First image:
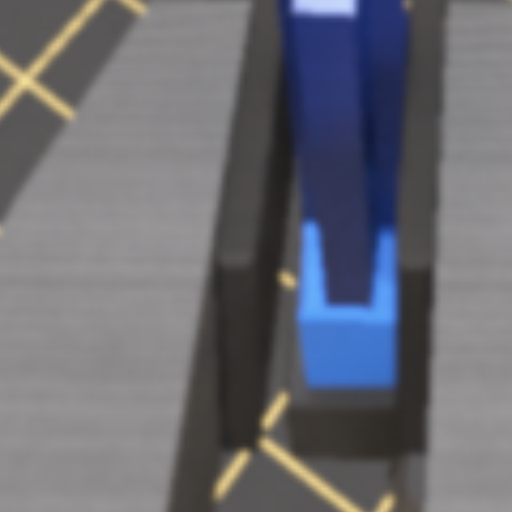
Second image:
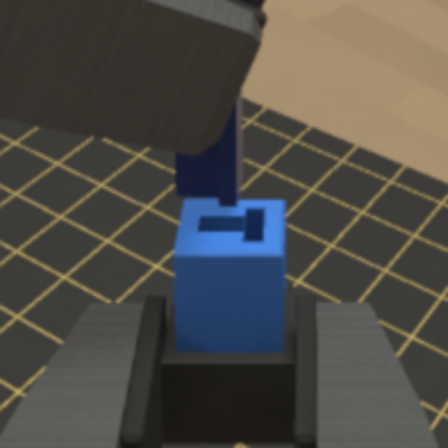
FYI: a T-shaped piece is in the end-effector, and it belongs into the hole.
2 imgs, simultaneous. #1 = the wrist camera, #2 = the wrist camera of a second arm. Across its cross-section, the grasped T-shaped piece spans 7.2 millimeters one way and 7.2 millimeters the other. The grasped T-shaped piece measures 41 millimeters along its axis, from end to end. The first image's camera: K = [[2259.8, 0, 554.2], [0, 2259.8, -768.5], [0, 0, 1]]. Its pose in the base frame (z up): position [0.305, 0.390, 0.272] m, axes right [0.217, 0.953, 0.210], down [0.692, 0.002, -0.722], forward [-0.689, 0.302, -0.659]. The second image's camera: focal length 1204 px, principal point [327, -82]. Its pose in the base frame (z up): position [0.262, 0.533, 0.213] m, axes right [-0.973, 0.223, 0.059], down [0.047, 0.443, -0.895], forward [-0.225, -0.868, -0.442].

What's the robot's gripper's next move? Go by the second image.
Roll the T-shaped piece 3° counterclockwise, as seen from its rear end. Move the T-shaped piece 2.5 mm right and 2.6 mm toward the camera. Then push it straight in.
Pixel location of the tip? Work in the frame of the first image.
[354, 250]
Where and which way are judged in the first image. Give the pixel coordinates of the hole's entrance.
[394, 226]
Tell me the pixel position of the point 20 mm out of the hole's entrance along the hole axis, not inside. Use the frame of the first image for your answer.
[388, 97]
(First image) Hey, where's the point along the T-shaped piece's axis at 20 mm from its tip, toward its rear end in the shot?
[344, 120]
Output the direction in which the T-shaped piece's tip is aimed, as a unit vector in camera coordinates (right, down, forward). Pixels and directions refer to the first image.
[-0.03, 0.71, 0.71]
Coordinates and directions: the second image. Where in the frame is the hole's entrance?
[231, 224]
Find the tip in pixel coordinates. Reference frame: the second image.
[209, 190]
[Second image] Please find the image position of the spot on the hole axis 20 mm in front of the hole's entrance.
[230, 61]
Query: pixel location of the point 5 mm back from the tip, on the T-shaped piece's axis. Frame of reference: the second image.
[208, 151]
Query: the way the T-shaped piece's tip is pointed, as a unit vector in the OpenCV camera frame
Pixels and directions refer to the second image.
[-0.01, 0.96, 0.27]
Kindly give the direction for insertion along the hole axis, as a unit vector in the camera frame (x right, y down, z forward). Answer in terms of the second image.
[-0.01, 0.96, 0.27]
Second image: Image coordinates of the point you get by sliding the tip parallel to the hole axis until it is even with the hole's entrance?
[209, 213]
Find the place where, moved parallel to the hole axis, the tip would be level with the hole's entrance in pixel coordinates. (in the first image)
[356, 267]
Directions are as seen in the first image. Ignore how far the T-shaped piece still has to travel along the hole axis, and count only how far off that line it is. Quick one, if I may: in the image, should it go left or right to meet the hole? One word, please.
right
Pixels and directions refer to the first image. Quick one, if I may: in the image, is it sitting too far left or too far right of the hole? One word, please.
left
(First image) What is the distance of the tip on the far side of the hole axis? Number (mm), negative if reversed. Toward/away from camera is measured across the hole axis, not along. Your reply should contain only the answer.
-2.4
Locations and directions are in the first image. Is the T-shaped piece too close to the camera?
Yes.
